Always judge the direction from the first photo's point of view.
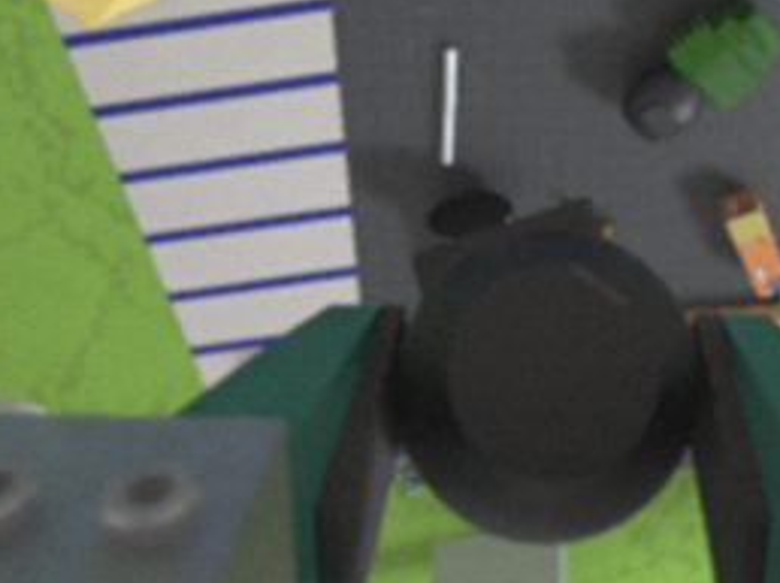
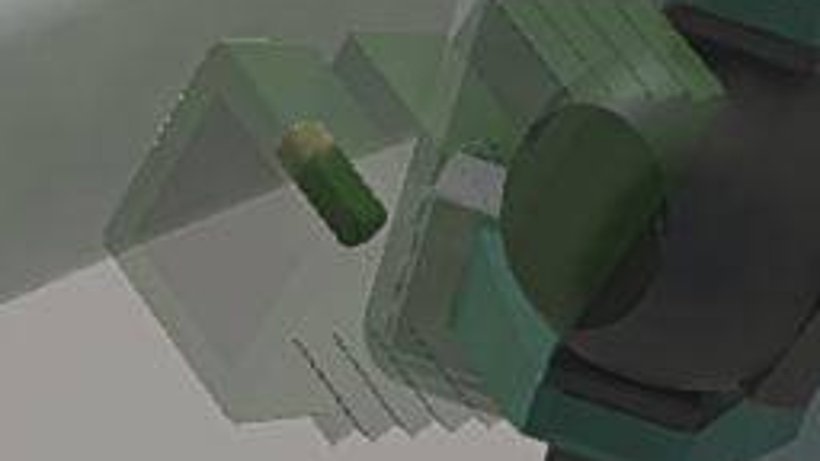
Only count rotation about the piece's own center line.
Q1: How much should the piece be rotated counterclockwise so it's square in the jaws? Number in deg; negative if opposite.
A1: -21
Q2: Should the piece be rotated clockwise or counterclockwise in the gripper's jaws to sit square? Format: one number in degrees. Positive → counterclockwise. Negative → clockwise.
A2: -21
